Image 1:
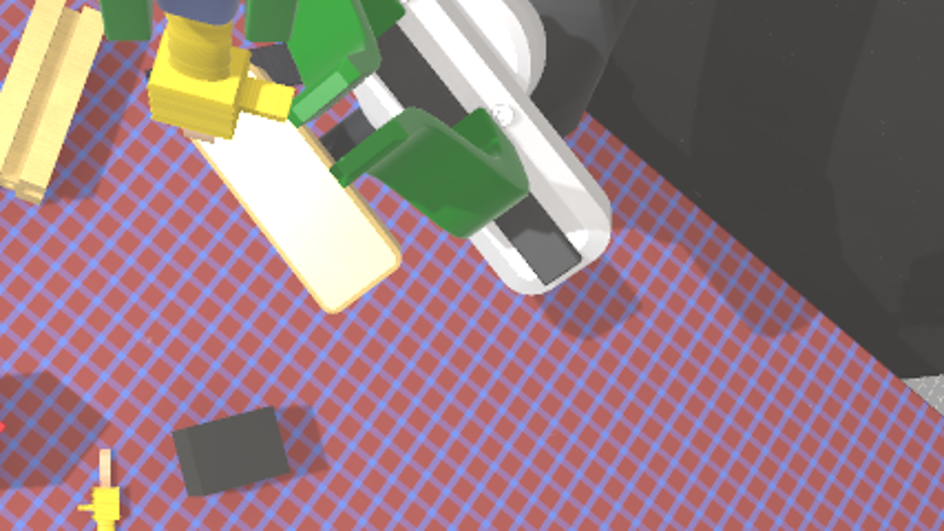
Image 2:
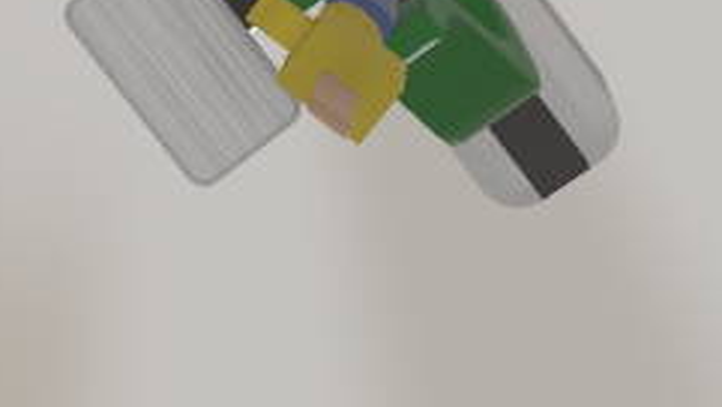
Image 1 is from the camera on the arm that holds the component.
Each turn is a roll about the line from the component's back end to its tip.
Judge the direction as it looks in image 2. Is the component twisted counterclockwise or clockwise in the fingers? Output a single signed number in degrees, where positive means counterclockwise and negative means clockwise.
15

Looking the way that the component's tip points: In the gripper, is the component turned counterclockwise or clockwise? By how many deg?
15° clockwise

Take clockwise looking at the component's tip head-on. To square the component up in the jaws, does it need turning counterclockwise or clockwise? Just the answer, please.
Clockwise

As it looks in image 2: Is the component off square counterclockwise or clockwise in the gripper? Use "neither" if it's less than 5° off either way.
Counterclockwise
